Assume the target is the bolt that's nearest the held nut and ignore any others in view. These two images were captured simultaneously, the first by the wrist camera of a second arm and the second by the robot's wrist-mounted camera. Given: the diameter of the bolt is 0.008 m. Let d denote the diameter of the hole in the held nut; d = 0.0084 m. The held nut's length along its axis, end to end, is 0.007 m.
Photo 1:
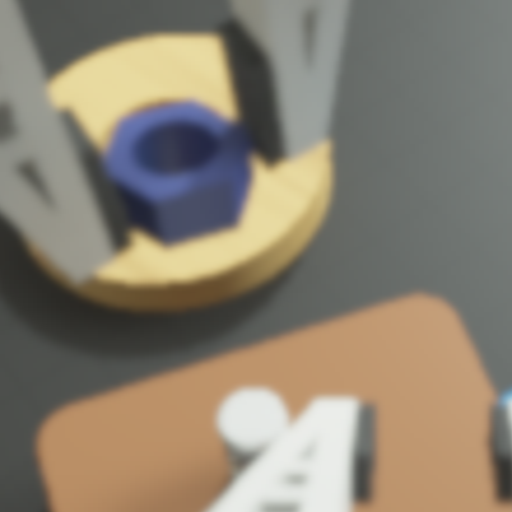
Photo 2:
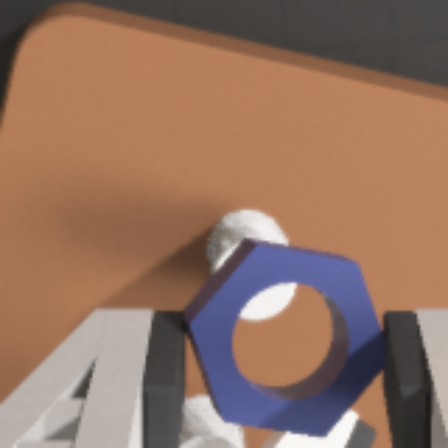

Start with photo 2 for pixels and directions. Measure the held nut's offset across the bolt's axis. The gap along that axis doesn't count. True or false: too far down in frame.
False

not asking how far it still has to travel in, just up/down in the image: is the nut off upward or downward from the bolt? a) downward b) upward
b

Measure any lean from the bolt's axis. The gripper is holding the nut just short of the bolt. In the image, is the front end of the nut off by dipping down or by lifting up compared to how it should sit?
down

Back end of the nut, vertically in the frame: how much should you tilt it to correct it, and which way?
7.2°, down

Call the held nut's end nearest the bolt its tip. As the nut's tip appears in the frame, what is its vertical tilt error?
Tip tilted down

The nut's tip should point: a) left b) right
b

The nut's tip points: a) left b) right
a

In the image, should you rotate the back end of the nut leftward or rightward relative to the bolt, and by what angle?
Leftward, 5.3°
